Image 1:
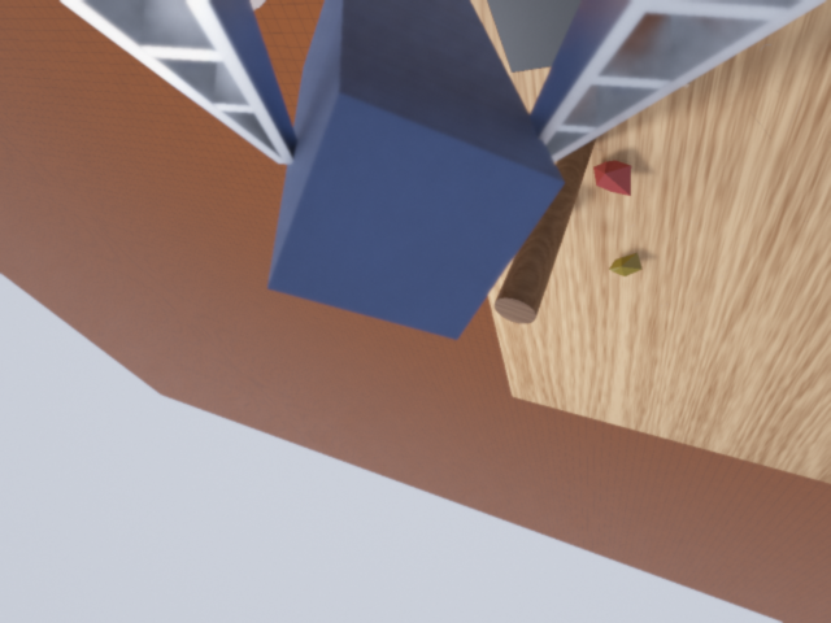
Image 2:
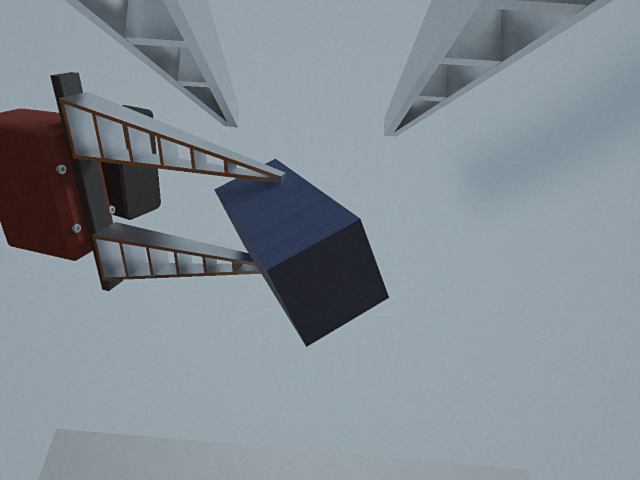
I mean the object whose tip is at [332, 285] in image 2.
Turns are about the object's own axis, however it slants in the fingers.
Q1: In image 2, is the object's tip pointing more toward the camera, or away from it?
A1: Toward
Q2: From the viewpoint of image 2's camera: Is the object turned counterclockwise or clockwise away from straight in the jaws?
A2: Counterclockwise
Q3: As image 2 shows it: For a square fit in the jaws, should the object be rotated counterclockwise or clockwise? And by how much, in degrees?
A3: Clockwise, 21°
